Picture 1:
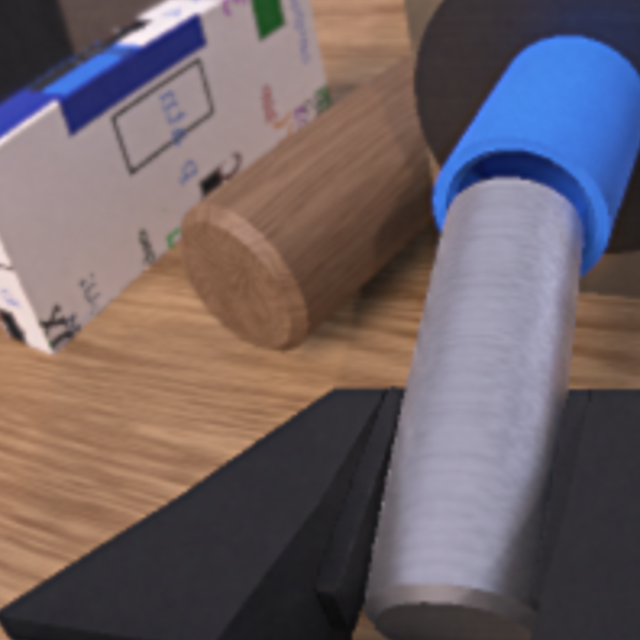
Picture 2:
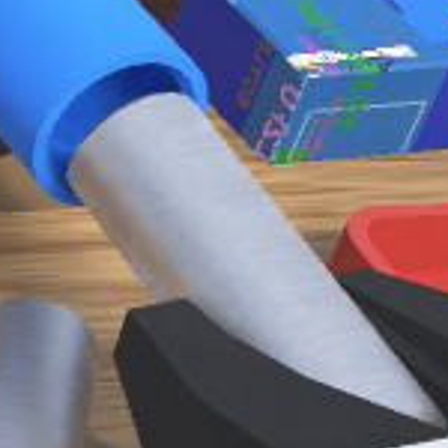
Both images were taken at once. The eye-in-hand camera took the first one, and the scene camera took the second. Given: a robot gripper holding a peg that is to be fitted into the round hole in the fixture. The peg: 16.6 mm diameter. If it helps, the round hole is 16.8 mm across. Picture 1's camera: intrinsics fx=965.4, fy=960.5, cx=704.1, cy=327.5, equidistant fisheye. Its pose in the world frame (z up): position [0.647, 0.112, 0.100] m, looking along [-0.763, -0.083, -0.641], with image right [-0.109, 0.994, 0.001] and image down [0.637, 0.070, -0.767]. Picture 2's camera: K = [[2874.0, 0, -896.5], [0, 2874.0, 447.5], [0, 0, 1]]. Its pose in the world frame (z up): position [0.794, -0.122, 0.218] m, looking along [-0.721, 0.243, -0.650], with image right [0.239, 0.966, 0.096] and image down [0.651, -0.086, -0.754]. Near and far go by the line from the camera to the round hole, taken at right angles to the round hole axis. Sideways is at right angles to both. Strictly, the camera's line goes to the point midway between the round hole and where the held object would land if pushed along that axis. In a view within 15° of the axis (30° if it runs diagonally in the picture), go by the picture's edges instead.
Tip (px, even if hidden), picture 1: (515, 223)
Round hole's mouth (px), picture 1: (519, 216)
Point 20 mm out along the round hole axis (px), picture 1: (471, 321)
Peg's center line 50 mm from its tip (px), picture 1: (456, 618)
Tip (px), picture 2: (126, 137)
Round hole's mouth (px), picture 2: (120, 130)
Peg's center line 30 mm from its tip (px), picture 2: (269, 324)
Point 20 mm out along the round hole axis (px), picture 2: (207, 231)
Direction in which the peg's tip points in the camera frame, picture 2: [-0.33, -0.76, 0.56]
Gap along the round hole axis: 1.6 mm
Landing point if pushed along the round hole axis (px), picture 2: (119, 130)
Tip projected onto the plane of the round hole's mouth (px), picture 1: (519, 216)
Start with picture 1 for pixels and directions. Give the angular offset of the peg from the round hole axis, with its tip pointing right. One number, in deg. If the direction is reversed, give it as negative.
-11
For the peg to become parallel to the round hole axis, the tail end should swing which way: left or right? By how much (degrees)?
Left, 11°
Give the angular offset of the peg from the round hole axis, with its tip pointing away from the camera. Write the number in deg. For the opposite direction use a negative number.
-6
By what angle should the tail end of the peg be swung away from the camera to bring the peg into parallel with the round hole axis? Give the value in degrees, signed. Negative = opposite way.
-6
